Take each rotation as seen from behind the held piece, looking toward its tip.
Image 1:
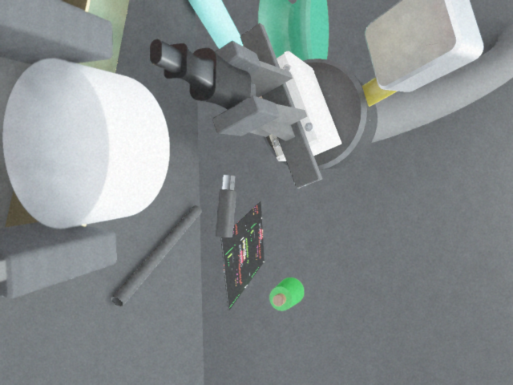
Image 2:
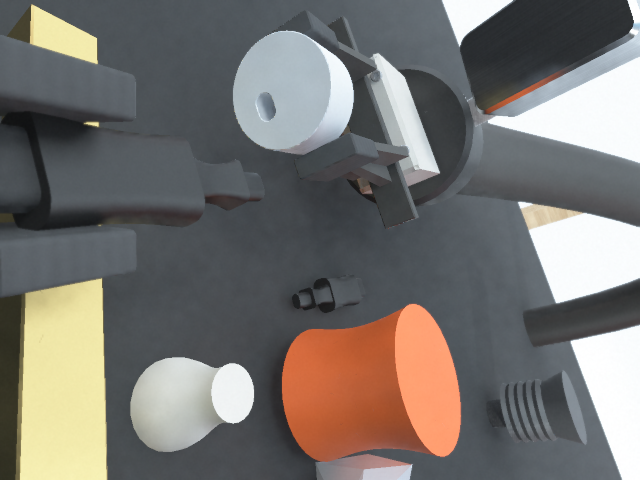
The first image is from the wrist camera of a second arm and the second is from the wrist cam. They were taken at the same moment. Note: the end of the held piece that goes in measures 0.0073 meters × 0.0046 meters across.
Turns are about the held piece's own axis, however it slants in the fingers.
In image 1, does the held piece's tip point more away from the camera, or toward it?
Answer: toward

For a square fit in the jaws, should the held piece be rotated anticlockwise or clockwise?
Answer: clockwise

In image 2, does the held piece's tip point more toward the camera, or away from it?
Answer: away

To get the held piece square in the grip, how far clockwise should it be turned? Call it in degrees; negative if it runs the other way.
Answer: 24
